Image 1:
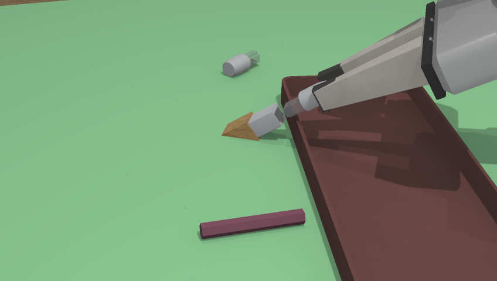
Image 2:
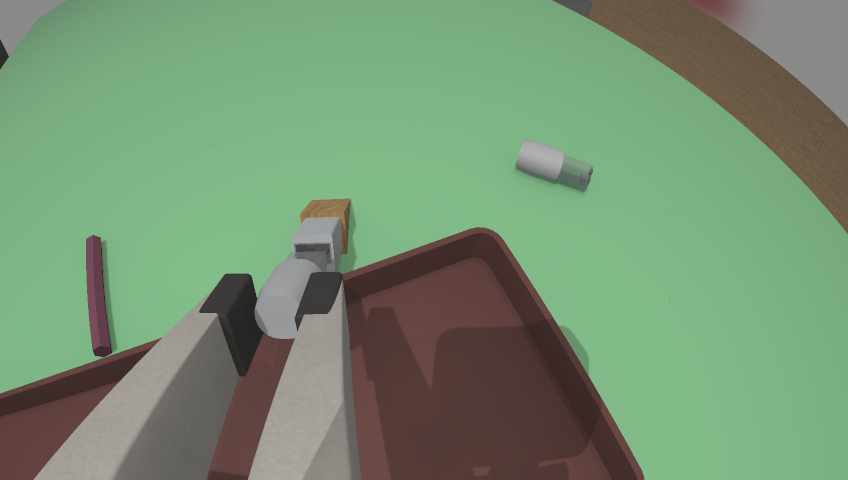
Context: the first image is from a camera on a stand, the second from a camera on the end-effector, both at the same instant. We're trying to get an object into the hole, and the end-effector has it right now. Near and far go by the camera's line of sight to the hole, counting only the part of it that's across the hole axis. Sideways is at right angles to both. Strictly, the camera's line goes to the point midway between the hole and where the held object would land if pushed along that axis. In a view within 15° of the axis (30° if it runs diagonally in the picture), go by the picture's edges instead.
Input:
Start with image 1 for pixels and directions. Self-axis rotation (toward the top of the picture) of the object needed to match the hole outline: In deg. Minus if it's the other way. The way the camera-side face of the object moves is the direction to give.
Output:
0
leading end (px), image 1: (286, 110)
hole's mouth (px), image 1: (278, 114)
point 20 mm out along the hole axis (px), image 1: (301, 102)
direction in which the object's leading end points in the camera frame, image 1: [-0.80, 0.39, 0.46]
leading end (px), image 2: (309, 260)
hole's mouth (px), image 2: (313, 253)
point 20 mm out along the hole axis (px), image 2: (300, 278)
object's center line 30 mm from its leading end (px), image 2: (286, 305)
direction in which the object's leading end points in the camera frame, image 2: [-0.07, -0.33, 0.94]
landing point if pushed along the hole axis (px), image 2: (313, 253)
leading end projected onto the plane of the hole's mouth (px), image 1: (278, 114)

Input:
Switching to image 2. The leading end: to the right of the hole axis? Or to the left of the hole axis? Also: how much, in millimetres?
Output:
left, 0.1 mm
